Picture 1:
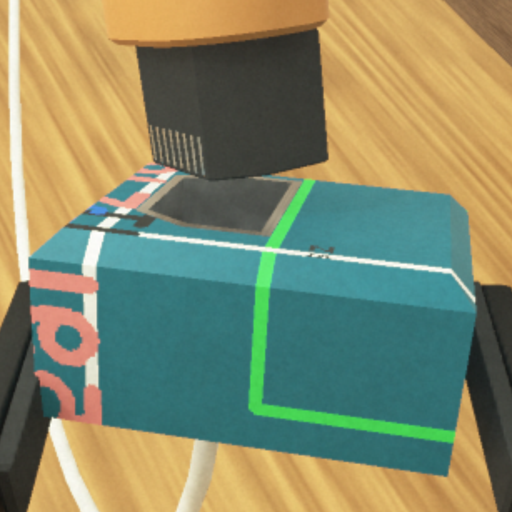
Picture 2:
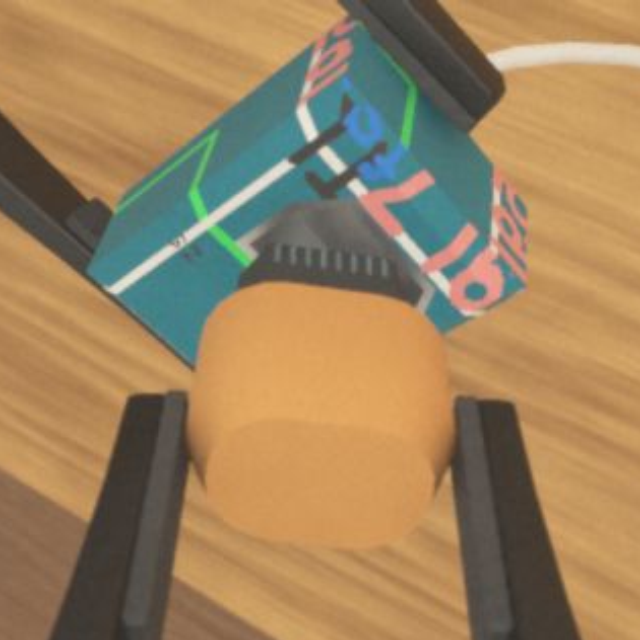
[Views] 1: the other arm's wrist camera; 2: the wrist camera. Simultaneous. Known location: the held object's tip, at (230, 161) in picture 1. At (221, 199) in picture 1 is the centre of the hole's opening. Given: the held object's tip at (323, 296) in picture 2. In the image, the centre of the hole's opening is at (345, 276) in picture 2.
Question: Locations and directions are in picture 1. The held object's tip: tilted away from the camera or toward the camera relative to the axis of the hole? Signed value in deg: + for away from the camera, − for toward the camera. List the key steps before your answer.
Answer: If it were straight, the held object would be seen about 76° from end-on
It's seen about 79° from end-on
Its tail end leans 79 - 76 = 3° away from the camera, so its tip points toward the camera
Final answer: -3

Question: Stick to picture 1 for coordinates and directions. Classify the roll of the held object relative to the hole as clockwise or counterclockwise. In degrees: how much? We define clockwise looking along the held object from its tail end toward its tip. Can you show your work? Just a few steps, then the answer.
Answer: Across its tip, its midline runs from (179, 172) to (279, 150)
Matched to the hole, that would run from (176, 164) to (286, 157)
So it's rolled about 41° counterclockwise
Final answer: counterclockwise, 41°

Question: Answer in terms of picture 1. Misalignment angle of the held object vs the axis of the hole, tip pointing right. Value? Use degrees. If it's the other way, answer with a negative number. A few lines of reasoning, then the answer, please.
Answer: Tip at (230, 161)
10 mm back along its center line: (218, 56)
If it were straight, that would be at (235, 56)
The difference has a component of 17.2 px left
At about 10.6 px/mm, that's 17.2 / 10.6 = 1.6 mm
Its tail end leans asin(1.6 / 10) = 9° that way, so its tip points right
Final answer: 9

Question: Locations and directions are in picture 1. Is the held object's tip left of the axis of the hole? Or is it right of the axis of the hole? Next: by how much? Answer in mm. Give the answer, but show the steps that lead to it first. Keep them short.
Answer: Tip at (230, 161), hole at (221, 199)
Gap along the axis ≈ 4.4 mm
Pushed straight in, it lands at (228, 204)
Its miss has a component of 7.2 px right
Scale that way ≈ 9.81 px/mm
Offset = 7.2 / 9.81 = 0.7 mm
Final answer: right, 0.7 mm

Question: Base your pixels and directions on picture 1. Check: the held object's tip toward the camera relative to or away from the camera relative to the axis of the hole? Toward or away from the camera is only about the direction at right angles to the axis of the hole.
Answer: toward

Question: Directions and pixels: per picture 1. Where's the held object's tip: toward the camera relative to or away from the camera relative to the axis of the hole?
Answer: toward
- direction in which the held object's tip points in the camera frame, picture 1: [0.10, 0.91, 0.40]
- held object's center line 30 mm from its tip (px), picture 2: (319, 482)
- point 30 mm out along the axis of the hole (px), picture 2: (305, 476)
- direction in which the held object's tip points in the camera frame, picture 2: [0.01, -0.66, 0.75]
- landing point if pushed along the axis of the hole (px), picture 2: (328, 271)
